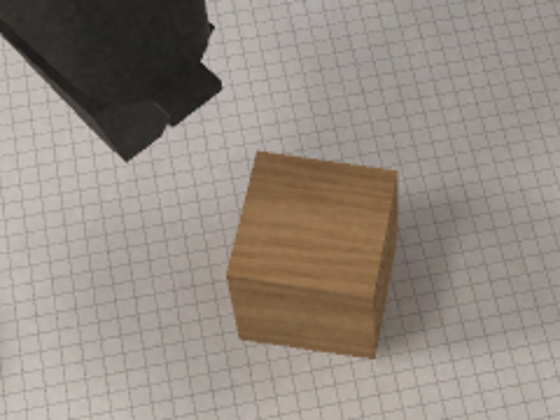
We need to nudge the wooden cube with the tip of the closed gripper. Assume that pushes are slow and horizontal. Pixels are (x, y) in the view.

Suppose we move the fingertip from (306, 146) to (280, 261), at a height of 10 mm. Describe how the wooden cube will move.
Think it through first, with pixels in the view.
In the view, it goes mostly down.
The center of mass is at (316, 256). Projected to the push's height, it's at (318, 278).
The push's line passes left of the center of mass.
Pushing down, left of the center of mass, turns it counterclockwise.
Answer: It slides, and turns counterclockwise by about 45° (seen from above).
